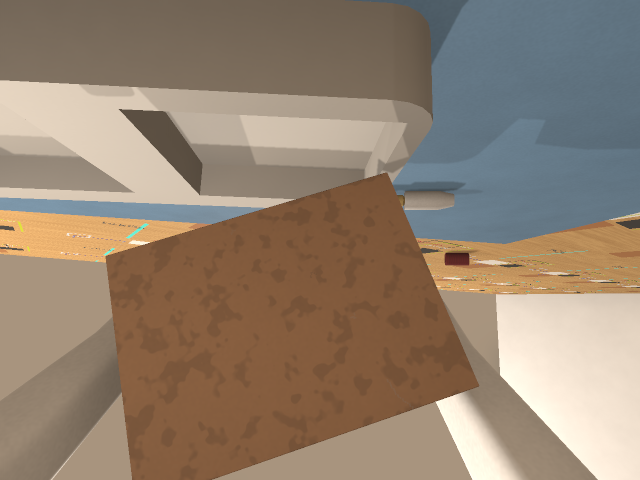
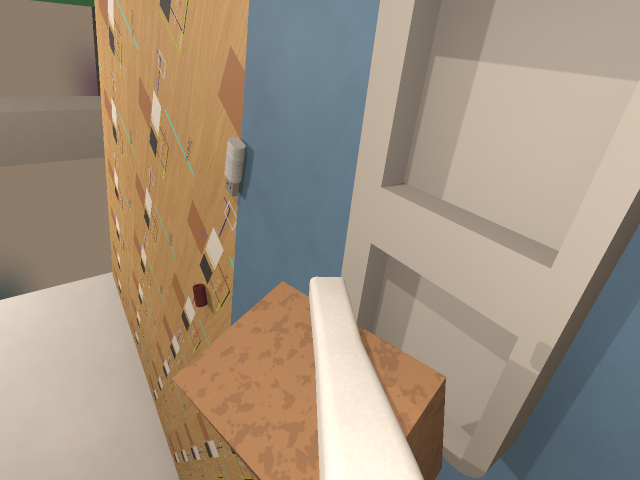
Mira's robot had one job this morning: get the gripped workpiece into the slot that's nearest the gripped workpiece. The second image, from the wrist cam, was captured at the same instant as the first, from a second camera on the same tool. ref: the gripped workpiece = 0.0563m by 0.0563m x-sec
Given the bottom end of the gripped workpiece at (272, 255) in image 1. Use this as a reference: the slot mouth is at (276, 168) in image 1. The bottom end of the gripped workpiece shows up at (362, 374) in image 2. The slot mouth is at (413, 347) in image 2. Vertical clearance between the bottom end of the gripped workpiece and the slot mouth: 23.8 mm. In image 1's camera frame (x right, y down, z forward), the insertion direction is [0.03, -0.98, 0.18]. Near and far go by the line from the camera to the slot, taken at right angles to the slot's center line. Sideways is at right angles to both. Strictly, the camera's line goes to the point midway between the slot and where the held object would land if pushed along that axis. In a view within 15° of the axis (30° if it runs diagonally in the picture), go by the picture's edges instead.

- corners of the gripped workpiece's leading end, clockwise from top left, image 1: (105, 255), (387, 171), (364, 255), (203, 306)
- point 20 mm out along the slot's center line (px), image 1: (272, 240)
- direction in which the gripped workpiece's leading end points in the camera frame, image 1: [-0.30, -0.89, 0.33]
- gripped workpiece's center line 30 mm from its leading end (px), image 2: (298, 453)
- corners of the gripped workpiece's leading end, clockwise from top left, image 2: (282, 280), (446, 376), (442, 467), (316, 373)
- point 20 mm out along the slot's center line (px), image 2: (373, 371)
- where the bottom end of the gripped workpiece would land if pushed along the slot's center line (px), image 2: (411, 345)
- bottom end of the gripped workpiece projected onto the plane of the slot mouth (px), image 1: (276, 170)

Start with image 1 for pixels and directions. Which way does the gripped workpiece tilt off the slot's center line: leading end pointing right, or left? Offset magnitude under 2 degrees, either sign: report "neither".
left

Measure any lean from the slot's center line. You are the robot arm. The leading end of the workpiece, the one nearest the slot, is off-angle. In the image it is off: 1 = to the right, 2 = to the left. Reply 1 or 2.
2

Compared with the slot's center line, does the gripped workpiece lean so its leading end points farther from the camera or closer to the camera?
farther

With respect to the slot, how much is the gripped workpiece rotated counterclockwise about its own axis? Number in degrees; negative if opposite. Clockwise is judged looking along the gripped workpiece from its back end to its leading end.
3

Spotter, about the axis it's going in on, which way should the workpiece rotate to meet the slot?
Clockwise

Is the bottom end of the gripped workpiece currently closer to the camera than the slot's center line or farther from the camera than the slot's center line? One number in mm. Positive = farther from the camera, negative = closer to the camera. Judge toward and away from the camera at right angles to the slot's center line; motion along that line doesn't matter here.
1.2

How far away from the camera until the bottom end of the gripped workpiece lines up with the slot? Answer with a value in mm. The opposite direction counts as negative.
-1.2
